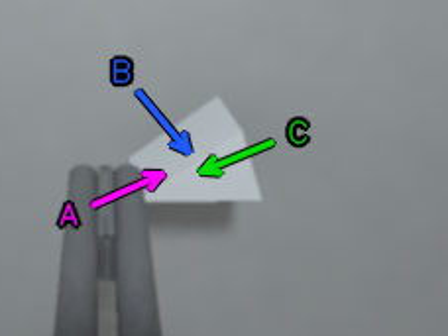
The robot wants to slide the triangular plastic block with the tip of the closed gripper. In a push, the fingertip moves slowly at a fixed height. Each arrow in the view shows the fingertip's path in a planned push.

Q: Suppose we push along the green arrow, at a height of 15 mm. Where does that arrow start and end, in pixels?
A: From (271, 142) to (202, 171)

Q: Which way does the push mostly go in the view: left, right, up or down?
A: left

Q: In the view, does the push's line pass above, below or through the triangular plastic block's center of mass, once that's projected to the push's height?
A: Below it

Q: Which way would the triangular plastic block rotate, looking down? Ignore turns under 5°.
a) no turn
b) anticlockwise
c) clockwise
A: c
